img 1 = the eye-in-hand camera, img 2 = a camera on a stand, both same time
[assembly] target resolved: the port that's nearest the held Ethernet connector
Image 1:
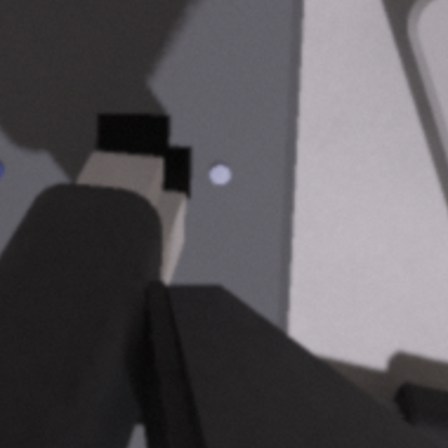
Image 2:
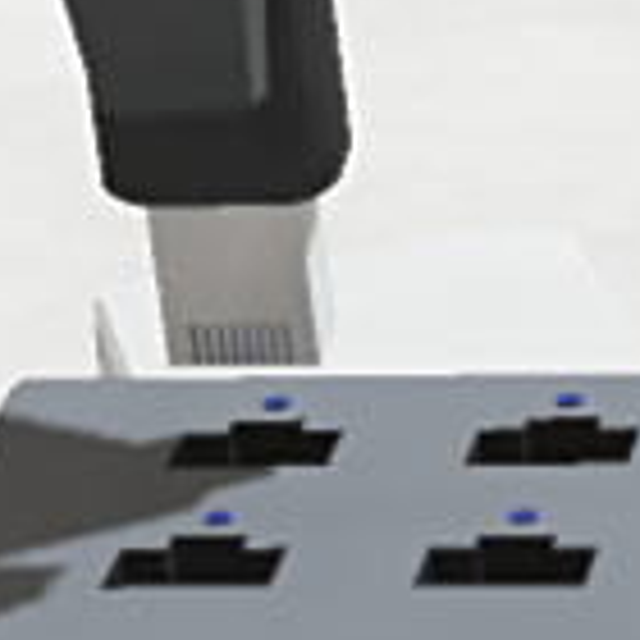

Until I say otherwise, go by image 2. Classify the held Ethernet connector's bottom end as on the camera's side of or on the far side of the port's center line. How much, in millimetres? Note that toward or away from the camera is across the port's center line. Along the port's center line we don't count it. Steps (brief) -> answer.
Image 2: tip at (253, 346), port at (255, 448)
Image 1: tip at (126, 211), port at (132, 171)
Let g be the gap along the axis, d the offset away from image 2's camera, and s the offset to the right in image 2
s ≈ 0.5 mm
In image 2 it looks 7.5 mm out along the axis: 0.93 g + 0.36 d = 7.5
In image 1 it looks -0.6 mm across the axis (right is positive): 0.98 d + 0.2 s = -0.6
Solving: g = 8.3 mm, d = -0.7 mm
Answer: 0.7 mm to the camera's side

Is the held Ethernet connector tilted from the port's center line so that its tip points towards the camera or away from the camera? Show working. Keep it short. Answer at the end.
If it were straight, the held Ethernet connector would be seen about 70° from end-on
It's seen about 60° from end-on
Its back end leans 70 - 60 = 10° towards the camera, so its tip points away from the camera
Answer: away

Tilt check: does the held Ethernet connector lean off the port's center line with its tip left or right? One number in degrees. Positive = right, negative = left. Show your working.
Tip at (253, 346)
10 mm back along its center line: (236, 229)
If it were straight, that would be at (241, 219)
The difference has a component of 5.5 px left
At about 13.54 px/mm, that's 5.5 / 13.54 = 0.4 mm
Its back end leans asin(0.4 / 10) = 2° that way, so its tip points right
Answer: +2

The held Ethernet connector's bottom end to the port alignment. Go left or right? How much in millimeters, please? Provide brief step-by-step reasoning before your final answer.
Tip at (253, 346), port at (255, 448)
Gap along the axis ≈ 8.3 mm
Pushed straight in, it lands at (262, 451)
Its miss has a component of 7.3 px right
Scale that way ≈ 13.4 px/mm
Offset = 7.3 / 13.4 = 0.5 mm
Answer: 0.5 mm left
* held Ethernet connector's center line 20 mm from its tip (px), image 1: (83, 307)
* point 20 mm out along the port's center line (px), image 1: (133, 258)
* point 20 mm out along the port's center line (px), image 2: (231, 194)
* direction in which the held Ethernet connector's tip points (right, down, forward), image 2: [0.12, 0.92, 0.37]
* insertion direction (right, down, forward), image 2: [0.09, 0.98, 0.20]
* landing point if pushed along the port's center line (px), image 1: (126, 178)
